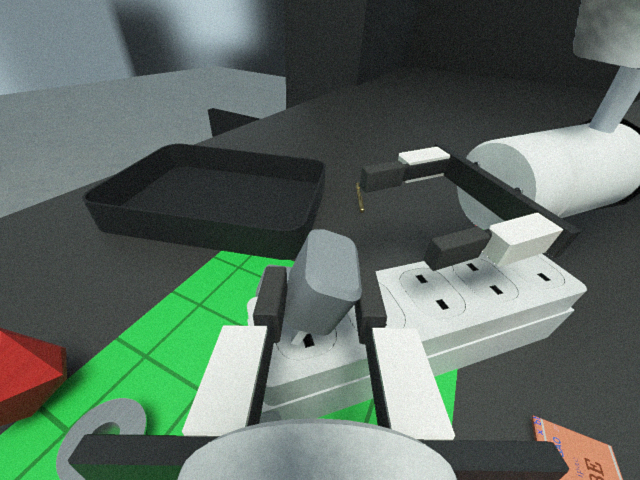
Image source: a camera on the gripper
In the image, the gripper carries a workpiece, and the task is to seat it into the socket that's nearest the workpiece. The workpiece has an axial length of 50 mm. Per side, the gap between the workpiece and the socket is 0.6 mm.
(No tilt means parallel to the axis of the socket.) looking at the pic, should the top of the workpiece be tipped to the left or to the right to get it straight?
left

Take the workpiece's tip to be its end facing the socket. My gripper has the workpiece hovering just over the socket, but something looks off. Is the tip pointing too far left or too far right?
Too far left.

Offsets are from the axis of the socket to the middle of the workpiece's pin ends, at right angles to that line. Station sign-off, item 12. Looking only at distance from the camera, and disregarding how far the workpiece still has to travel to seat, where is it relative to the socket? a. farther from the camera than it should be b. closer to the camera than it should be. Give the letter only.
b

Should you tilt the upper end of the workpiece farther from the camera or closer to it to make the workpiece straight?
farther

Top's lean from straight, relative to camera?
4° toward the camera.

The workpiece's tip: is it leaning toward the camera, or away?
away

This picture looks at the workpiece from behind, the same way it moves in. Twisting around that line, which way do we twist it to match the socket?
Counterclockwise.

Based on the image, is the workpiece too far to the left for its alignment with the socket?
Yes
